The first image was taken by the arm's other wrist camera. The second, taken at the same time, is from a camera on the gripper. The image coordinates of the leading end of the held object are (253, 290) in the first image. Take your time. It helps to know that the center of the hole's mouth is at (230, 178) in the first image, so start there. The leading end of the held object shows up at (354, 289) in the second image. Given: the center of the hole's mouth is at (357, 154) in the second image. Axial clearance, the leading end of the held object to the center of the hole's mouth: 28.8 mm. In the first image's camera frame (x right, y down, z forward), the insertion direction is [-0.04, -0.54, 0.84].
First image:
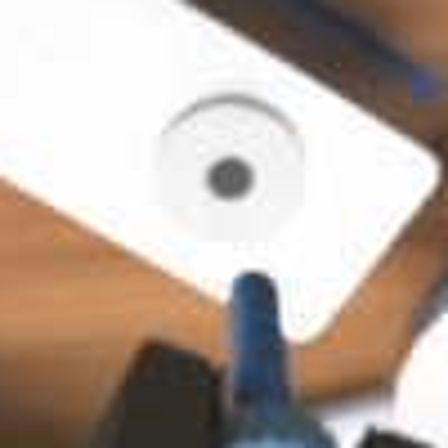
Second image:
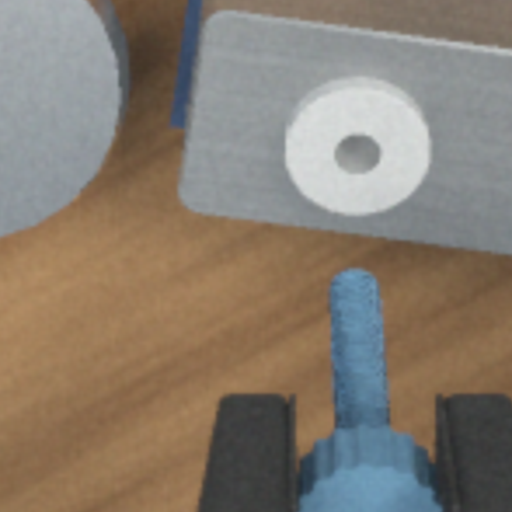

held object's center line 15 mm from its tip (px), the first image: (258, 364)
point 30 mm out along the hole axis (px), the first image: (236, 300)
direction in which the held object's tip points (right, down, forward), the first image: [-0.04, -0.54, 0.84]
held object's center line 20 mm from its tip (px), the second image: (361, 398)
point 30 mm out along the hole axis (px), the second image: (367, 286)
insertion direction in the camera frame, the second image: [0.00, -0.40, 0.92]
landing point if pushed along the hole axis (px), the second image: (346, 162)
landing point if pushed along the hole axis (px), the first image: (245, 174)
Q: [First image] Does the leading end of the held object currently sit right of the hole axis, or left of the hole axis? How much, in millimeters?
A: 2 mm right
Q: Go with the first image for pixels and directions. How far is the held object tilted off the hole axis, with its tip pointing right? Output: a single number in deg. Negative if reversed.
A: 0
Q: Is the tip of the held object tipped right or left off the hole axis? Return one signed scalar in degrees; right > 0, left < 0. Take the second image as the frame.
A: 0
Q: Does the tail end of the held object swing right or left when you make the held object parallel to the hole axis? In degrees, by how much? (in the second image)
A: 0°
